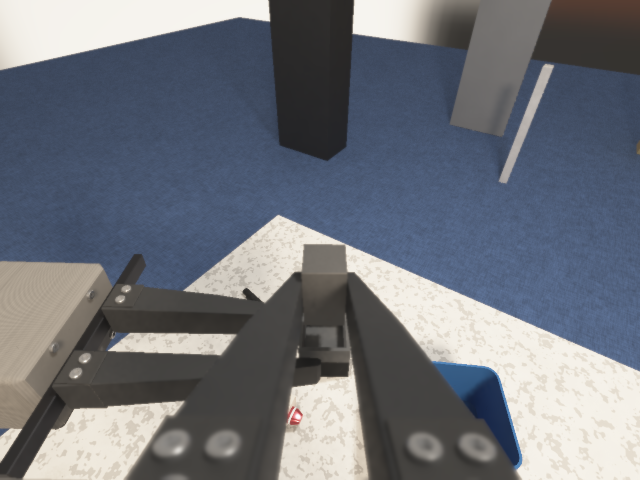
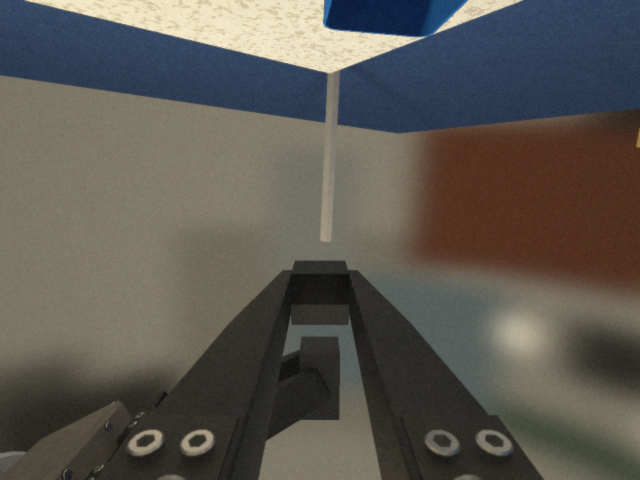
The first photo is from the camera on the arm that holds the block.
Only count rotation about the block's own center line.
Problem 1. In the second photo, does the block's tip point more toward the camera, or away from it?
Toward

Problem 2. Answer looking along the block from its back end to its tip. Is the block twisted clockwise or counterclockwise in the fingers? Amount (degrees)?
0°
